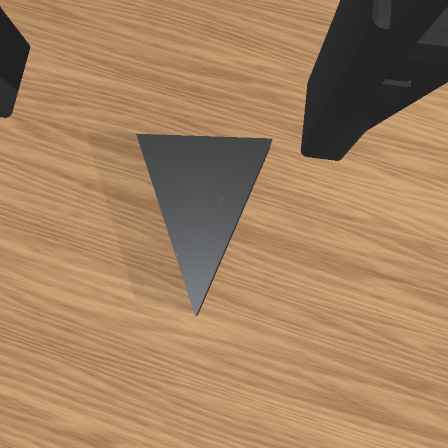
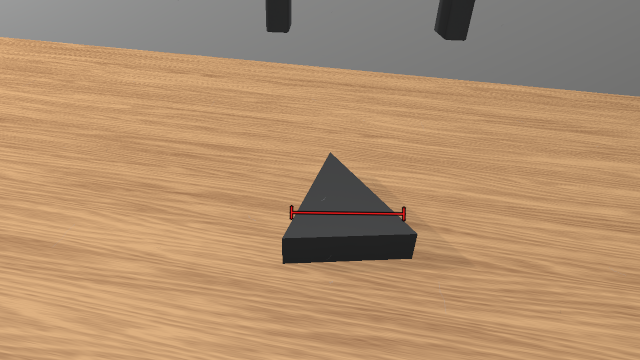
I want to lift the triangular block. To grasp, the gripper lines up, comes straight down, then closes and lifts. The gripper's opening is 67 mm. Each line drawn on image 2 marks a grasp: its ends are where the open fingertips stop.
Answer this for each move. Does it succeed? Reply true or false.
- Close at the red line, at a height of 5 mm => true
